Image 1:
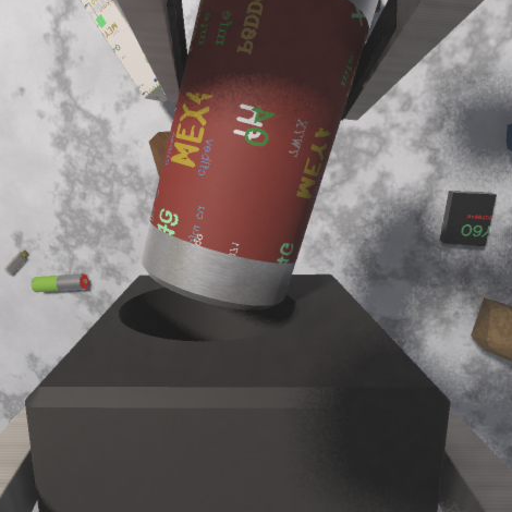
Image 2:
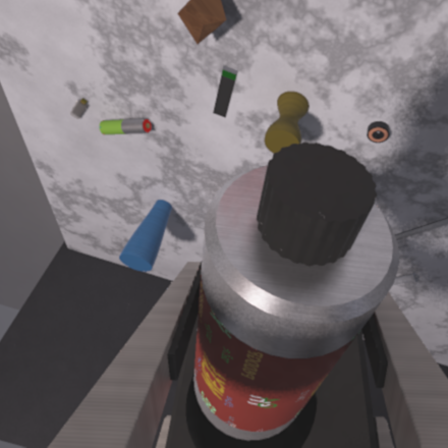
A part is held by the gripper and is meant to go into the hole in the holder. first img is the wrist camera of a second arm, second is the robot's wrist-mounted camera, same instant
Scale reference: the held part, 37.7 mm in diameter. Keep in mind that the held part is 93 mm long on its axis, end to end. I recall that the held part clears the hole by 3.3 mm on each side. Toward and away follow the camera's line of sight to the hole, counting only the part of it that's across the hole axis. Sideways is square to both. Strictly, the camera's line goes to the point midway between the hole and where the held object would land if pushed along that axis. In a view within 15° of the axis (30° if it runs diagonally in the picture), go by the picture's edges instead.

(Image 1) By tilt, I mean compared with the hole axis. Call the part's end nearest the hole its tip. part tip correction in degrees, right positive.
16
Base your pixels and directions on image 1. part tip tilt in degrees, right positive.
-16
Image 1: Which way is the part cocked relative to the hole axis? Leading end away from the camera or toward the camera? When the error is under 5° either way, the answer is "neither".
neither
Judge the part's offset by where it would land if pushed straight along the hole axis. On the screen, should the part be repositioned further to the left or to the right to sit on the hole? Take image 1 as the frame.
It should be repositioned further to the left.
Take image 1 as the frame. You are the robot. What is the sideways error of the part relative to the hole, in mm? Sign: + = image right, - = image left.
+0.7 mm
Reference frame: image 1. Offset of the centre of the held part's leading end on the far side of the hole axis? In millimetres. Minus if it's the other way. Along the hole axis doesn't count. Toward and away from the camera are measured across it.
4.6
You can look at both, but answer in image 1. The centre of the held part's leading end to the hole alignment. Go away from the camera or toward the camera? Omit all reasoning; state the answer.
Toward
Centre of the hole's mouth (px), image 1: [209, 305]
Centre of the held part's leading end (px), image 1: [211, 283]
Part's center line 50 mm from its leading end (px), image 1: [266, 83]
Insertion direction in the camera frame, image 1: [0.01, 0.98, 0.22]
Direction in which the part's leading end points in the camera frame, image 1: [-0.26, 0.94, 0.22]
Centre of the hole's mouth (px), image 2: [250, 395]
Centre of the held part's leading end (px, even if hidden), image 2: [251, 376]
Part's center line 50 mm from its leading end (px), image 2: [277, 304]
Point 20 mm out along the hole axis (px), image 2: [241, 373]
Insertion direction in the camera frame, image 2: [0.10, 0.70, 0.70]
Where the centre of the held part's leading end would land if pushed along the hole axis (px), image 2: [253, 381]
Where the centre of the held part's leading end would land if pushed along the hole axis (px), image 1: [212, 300]
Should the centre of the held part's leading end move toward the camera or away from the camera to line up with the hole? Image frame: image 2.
Toward
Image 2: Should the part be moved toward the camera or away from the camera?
toward the camera
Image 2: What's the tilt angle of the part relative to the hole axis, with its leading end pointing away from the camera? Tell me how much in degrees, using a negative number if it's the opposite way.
7
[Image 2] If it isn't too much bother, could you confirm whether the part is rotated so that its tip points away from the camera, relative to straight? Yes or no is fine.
Yes
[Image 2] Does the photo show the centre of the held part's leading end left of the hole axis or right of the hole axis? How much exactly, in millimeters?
Right, 2.5 mm
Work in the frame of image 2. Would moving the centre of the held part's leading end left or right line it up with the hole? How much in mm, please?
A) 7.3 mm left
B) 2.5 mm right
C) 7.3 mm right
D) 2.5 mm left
D
